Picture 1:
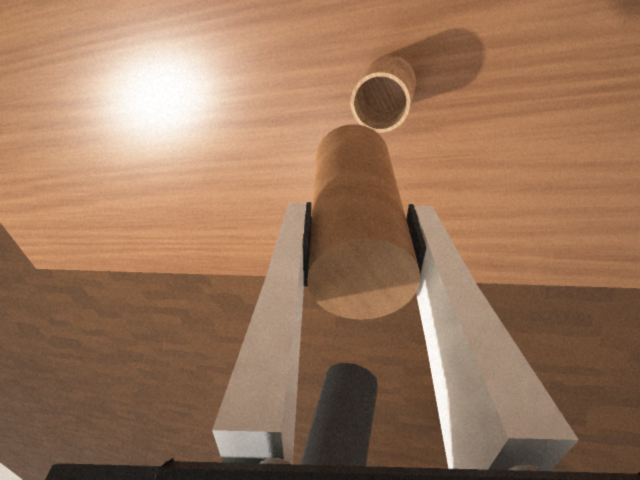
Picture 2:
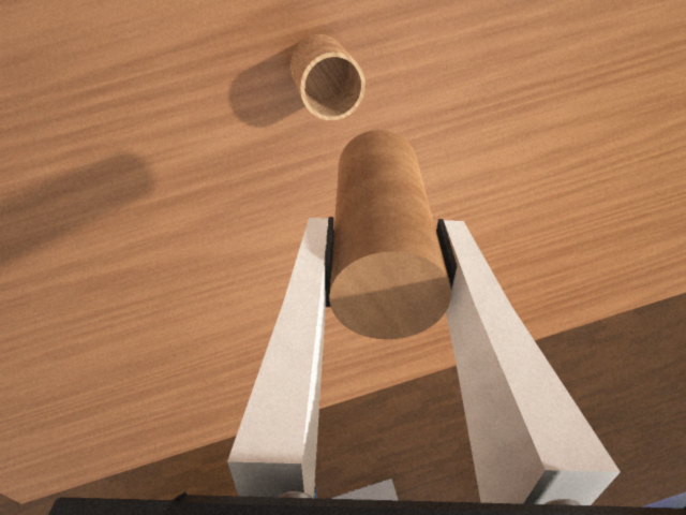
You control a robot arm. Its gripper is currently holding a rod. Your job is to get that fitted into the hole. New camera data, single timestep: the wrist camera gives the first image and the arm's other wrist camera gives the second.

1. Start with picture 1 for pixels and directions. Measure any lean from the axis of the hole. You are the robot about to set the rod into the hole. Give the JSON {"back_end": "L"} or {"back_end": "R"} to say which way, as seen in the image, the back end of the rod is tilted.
{"back_end": "R"}
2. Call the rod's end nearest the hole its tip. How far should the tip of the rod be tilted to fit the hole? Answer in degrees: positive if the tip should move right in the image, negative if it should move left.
+13°
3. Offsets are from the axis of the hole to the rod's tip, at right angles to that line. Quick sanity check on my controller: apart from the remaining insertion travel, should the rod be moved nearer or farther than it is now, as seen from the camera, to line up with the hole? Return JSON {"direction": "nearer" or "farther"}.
{"direction": "farther"}
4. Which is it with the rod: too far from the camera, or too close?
Too close to the camera, 4.3 mm.
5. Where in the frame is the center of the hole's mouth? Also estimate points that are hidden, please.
[379, 103]
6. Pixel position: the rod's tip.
[351, 159]
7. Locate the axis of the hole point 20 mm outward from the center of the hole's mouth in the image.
[374, 115]
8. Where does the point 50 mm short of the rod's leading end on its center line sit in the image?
[358, 231]
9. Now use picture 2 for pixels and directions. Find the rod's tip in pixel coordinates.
[377, 168]
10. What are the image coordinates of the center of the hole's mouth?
[333, 87]
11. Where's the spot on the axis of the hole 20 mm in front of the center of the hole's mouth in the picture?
[341, 100]
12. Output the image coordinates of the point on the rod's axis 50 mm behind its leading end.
[384, 245]
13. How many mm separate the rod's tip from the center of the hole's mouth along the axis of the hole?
85.5 mm
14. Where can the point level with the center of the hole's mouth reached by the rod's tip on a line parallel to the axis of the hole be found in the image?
[333, 96]
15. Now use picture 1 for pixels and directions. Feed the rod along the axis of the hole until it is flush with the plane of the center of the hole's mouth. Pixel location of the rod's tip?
[380, 96]
